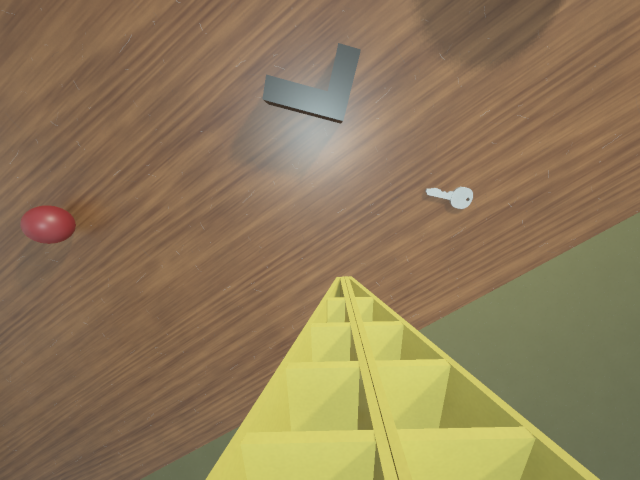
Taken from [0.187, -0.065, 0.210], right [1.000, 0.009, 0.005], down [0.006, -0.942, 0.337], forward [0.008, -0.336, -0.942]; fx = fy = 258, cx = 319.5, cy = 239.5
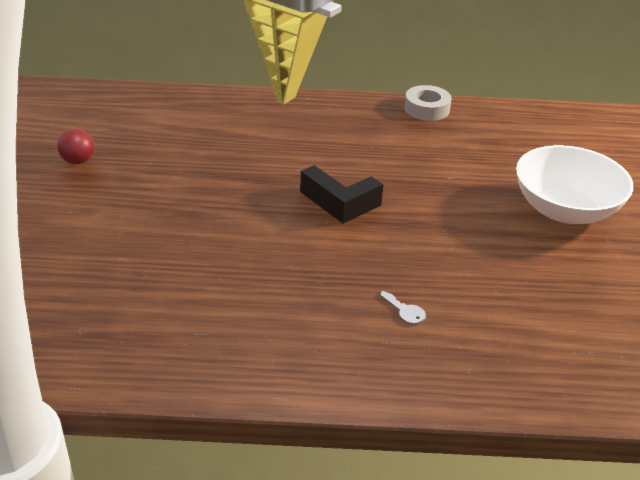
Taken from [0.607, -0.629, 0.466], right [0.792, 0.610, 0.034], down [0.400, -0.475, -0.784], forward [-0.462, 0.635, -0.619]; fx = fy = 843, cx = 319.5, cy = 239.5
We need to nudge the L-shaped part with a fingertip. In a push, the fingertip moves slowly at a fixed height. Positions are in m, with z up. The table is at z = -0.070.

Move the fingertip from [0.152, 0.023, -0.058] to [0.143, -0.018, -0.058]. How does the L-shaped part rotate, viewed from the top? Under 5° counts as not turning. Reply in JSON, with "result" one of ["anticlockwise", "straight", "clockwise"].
{"result": "anticlockwise"}
